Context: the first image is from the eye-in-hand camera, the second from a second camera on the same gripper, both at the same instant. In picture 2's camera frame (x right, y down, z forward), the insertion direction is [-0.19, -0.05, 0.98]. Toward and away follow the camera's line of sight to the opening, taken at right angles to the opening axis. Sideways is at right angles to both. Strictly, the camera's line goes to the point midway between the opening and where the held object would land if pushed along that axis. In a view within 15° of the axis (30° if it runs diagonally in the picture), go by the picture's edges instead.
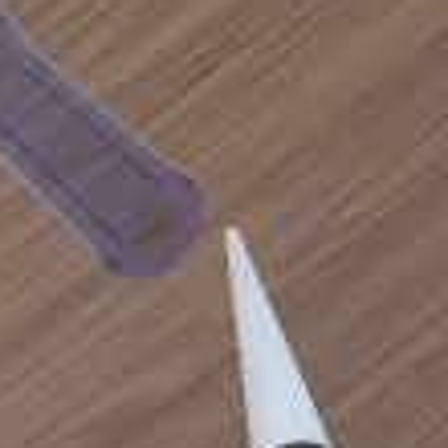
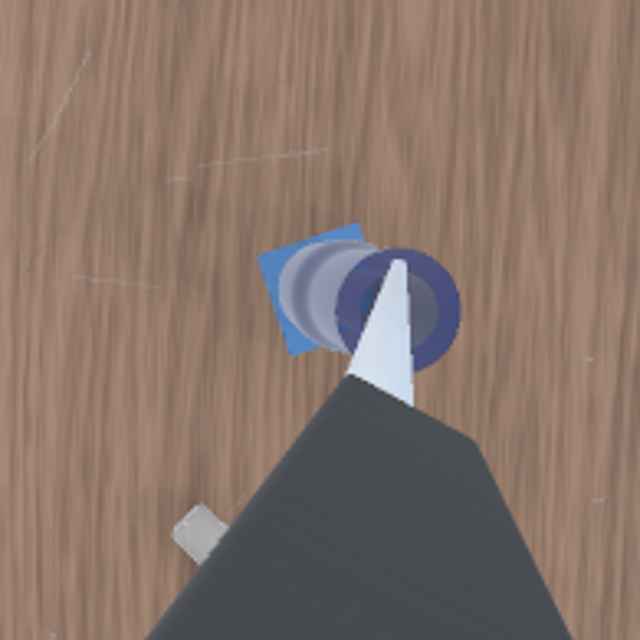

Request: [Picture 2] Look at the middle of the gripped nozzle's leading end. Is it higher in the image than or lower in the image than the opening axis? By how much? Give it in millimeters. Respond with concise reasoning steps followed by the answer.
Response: Leading end at [398, 265], opening at [399, 311]
Gap along the axis ≈ 12.5 mm
Pushed straight in, it lands at [383, 265]
Its miss has a component of 46.3 px up in the image
Scale that way ≈ 9.07 px/mm
Offset = 46.3 / 9.07 = 5.1 mm
Answer: higher, 5.1 mm

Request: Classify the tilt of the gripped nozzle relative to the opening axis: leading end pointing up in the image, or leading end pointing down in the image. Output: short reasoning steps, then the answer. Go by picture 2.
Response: Leading end at [398, 265]
20 mm back along its center line: [385, 341]
If it were straight, that would be at [429, 267]
The difference has a component of 74.5 px down in the image
At about 11.6 px/mm, that's 74.5 / 11.6 = 6.4 mm
Its tail end leans asin(6.4 / 20) = 19° that way, so its leading end points up in the image
Answer: up

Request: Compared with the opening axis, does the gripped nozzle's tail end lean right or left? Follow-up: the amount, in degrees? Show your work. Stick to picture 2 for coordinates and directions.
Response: Leading end at [398, 265]
20 mm back along its center line: [385, 341]
If it were straight, that would be at [429, 267]
The difference has a component of 41.7 px left
At about 11.49 px/mm, that's 41.7 / 11.49 = 3.6 mm
Its tail end leans asin(3.6 / 20) = 10° that way, so its leading end points right
Answer: left, 10°
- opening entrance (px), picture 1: [153, 226]
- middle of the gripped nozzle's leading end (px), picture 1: [231, 234]
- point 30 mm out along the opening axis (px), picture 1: [284, 348]
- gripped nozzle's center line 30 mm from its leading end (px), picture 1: [273, 386]
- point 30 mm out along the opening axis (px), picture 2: [444, 325]
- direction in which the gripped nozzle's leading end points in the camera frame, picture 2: [0.00, -0.37, 0.93]
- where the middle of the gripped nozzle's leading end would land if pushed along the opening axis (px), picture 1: [179, 189]

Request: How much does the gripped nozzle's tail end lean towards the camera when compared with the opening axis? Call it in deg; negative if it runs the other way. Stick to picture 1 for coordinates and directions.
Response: +14
